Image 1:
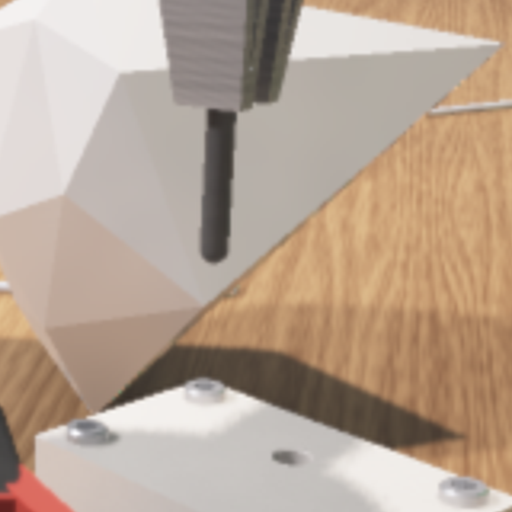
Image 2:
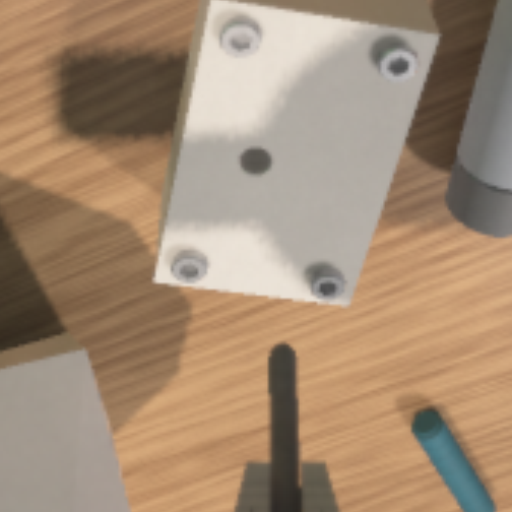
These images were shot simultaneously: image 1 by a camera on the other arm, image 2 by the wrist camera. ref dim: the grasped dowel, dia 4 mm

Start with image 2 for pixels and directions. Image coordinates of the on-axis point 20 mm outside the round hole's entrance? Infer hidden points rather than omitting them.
[258, 245]
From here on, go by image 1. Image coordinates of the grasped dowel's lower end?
[213, 263]
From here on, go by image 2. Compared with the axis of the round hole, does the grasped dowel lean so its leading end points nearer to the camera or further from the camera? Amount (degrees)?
nearer, 1°
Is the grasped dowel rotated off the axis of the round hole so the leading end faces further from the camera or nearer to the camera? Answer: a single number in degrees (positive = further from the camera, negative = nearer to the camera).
-1
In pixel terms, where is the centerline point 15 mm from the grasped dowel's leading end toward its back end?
[284, 436]
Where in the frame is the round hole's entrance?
[255, 161]
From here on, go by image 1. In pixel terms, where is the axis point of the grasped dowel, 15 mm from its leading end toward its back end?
[219, 158]
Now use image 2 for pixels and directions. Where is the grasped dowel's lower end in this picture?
[282, 346]
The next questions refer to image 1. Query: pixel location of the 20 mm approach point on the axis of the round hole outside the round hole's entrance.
[301, 326]
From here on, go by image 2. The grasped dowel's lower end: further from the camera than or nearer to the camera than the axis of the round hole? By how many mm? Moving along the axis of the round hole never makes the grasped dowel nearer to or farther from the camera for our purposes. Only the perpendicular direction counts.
further, 12.7 mm
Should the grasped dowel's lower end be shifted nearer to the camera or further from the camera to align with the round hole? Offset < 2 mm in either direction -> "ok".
nearer
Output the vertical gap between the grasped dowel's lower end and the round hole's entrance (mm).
27.8 mm
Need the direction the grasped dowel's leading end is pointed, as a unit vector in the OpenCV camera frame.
[0.00, -0.50, 0.87]
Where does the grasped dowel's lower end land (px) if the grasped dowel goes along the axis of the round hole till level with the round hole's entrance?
[274, 219]
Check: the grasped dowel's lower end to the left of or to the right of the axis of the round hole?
right
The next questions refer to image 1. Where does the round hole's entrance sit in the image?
[292, 457]
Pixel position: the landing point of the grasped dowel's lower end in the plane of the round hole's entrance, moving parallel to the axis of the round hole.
[204, 441]
